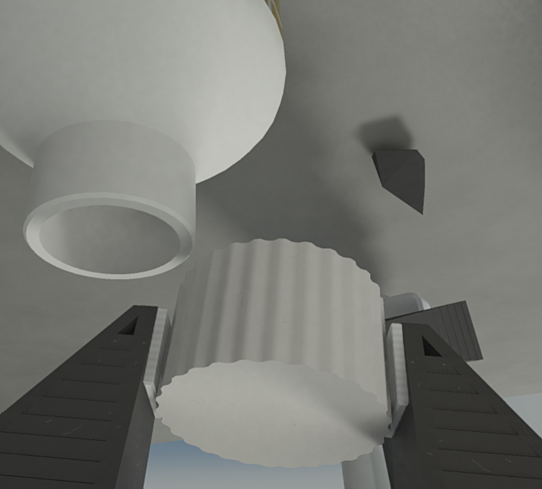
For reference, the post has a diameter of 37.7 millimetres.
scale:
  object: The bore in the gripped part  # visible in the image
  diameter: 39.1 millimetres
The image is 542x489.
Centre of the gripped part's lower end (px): (278, 306)
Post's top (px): (111, 243)
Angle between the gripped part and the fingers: 2°
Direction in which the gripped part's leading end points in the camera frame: [0.11, -0.74, 0.66]
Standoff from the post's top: 15 mm
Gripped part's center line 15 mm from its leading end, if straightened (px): (284, 375)
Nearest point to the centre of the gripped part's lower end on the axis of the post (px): (106, 306)
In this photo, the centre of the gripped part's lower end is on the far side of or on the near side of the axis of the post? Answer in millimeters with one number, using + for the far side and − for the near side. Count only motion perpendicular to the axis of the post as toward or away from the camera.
0
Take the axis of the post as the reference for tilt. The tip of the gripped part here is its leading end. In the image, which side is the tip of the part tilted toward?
Right
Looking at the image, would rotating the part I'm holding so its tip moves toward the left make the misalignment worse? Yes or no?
No
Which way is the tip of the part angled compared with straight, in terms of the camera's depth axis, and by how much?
Away from the camera, 12°
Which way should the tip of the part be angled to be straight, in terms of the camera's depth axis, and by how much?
Toward the camera, 12°
